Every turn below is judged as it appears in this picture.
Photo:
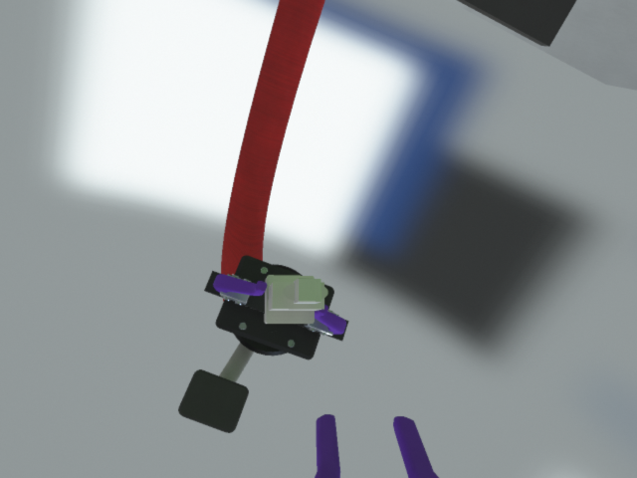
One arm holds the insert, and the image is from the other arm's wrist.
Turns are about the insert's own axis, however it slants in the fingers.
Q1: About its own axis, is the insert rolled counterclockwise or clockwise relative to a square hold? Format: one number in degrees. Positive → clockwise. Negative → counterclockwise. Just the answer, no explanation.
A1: -19

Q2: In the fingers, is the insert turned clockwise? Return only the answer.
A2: No

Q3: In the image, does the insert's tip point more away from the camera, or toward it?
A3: Toward
